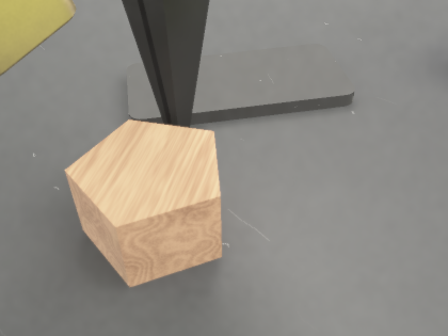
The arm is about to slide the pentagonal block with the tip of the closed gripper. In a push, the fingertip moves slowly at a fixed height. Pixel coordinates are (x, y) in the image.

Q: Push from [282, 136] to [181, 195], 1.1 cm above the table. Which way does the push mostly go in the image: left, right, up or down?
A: left

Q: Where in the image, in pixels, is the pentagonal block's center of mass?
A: [153, 196]

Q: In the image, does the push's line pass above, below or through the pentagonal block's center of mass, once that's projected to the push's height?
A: Through it

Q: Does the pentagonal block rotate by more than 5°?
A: No.
